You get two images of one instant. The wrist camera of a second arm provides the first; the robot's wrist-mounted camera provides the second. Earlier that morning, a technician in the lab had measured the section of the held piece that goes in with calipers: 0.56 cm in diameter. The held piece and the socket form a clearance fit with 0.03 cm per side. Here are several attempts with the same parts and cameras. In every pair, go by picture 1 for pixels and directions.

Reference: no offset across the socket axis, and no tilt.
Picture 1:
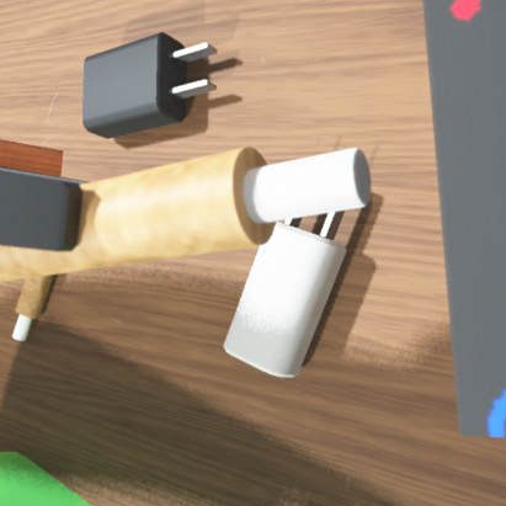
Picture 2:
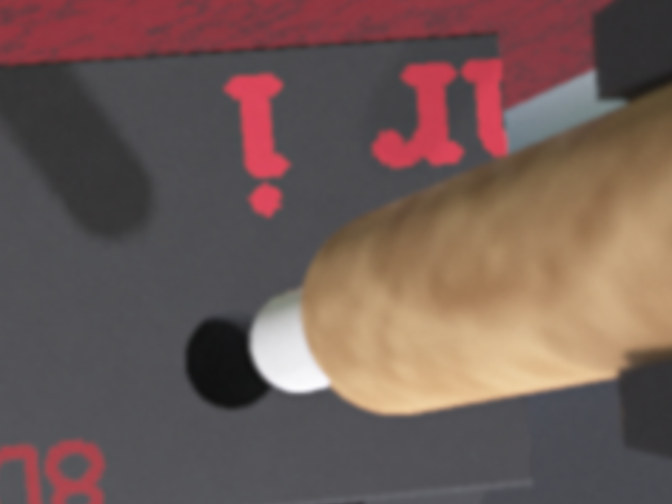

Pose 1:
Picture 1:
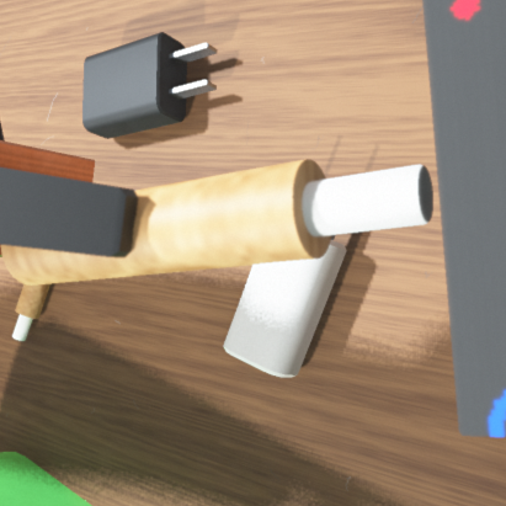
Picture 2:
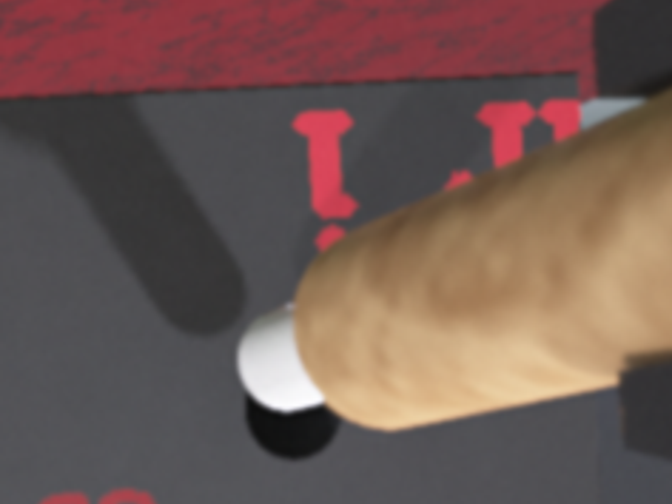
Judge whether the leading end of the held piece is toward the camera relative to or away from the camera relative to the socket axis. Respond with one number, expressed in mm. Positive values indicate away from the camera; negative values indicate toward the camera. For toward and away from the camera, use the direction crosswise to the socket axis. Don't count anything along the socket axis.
2
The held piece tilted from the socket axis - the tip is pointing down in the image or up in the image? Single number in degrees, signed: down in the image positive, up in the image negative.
1
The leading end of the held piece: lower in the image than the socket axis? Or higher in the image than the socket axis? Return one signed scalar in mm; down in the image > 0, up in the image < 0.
3
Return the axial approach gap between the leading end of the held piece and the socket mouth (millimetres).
4 mm

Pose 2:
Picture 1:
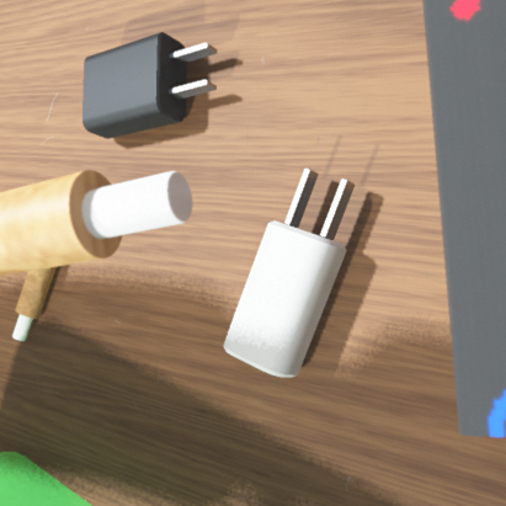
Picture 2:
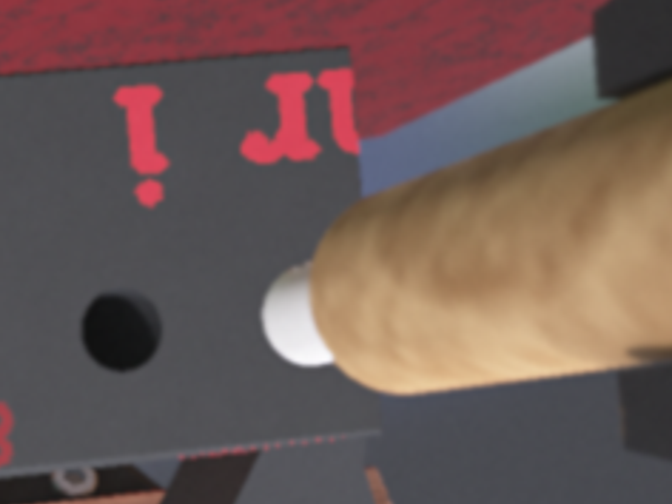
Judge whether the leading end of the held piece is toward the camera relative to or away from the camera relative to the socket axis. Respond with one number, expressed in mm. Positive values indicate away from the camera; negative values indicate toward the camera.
-2
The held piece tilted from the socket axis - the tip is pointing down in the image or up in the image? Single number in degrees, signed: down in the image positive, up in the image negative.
-1
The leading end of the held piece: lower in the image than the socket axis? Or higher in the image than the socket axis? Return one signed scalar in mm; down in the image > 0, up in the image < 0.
-1
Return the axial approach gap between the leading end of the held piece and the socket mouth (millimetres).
28 mm

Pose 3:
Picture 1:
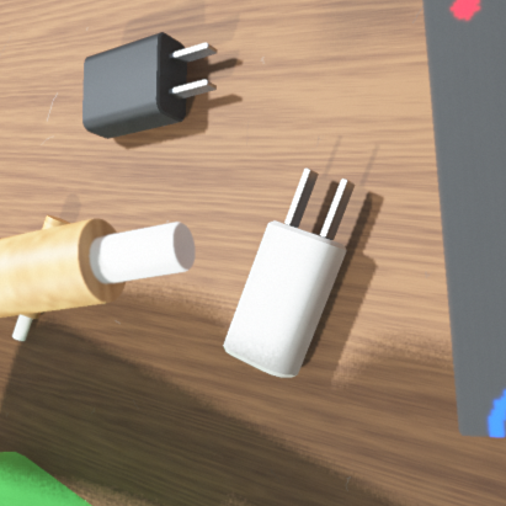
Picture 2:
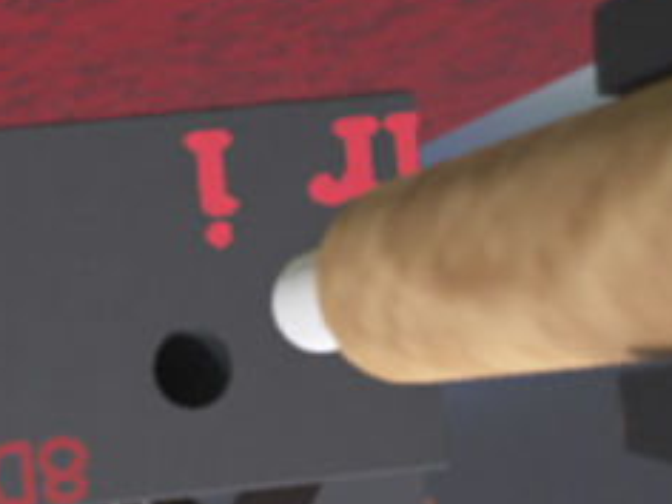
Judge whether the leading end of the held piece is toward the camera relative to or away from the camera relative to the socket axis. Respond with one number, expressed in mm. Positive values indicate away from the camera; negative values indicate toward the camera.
0
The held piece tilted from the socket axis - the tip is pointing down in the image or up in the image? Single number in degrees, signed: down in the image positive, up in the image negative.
-1
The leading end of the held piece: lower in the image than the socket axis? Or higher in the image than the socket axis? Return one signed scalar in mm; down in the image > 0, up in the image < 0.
4
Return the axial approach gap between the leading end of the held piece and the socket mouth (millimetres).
30 mm

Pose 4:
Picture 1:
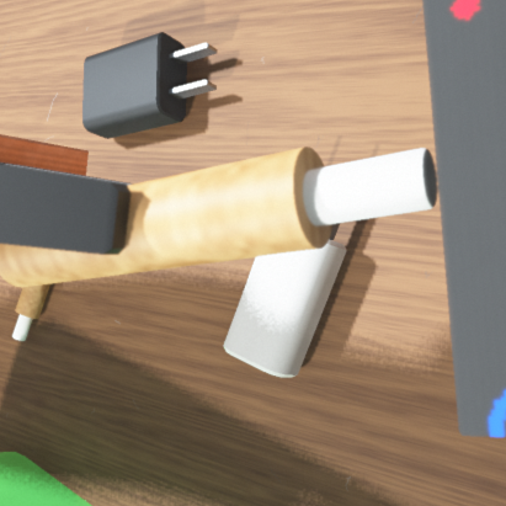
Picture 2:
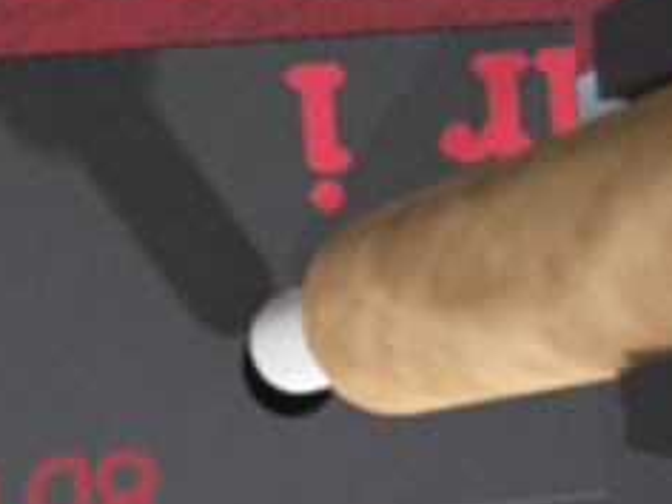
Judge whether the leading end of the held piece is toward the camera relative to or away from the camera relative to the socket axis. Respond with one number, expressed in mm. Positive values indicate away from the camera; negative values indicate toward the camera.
1
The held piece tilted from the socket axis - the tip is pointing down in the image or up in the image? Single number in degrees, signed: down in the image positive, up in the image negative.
0
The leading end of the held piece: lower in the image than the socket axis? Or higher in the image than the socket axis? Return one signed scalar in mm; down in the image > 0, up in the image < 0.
1
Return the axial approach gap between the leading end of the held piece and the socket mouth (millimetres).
3 mm

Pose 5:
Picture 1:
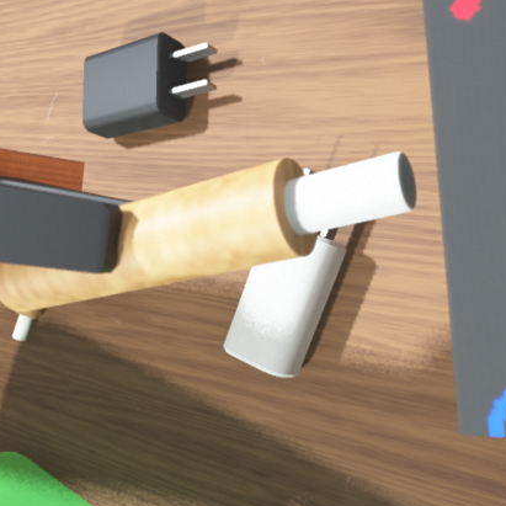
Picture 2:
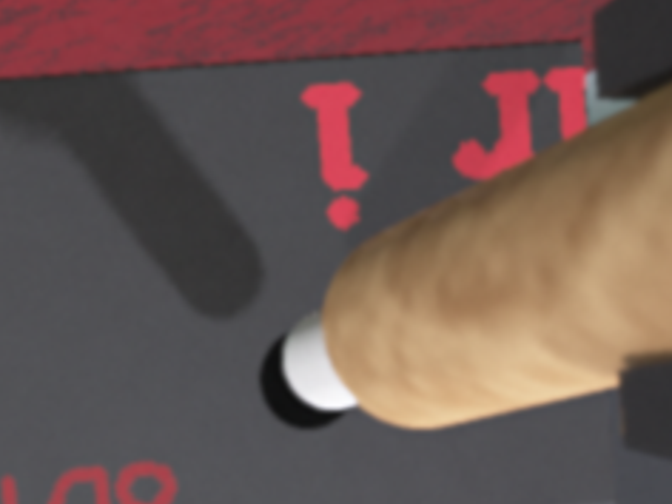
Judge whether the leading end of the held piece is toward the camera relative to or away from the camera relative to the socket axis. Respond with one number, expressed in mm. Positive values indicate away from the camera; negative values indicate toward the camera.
1
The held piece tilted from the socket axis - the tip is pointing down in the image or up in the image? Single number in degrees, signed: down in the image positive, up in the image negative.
-4
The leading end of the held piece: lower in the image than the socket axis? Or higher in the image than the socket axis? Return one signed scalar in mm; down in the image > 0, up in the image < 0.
1
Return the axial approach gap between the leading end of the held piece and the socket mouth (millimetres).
5 mm
